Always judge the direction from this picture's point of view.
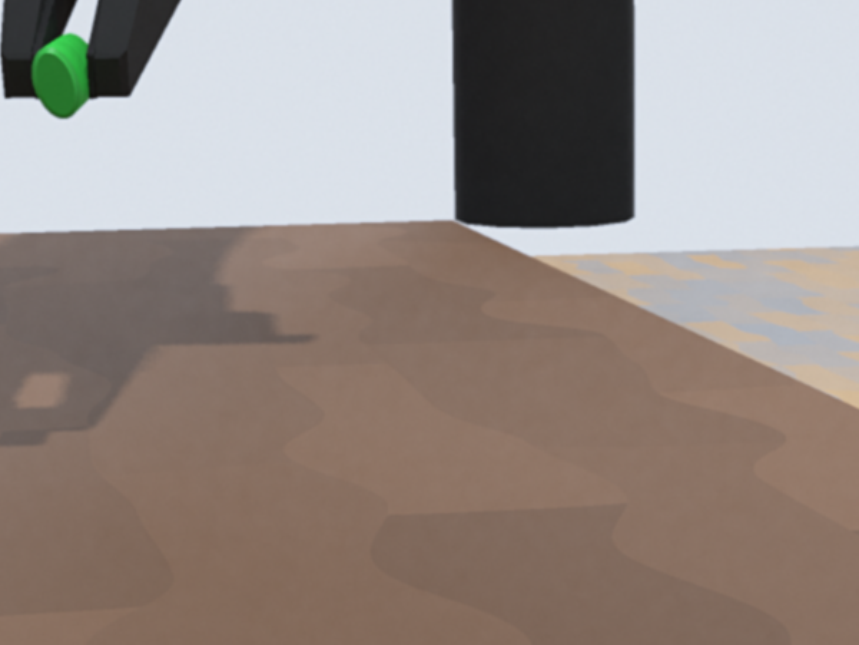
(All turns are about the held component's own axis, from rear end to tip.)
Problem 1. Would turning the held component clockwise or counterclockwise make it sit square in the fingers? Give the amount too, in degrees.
clockwise, 16 degrees

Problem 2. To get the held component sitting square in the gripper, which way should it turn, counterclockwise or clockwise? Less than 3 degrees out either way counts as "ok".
clockwise
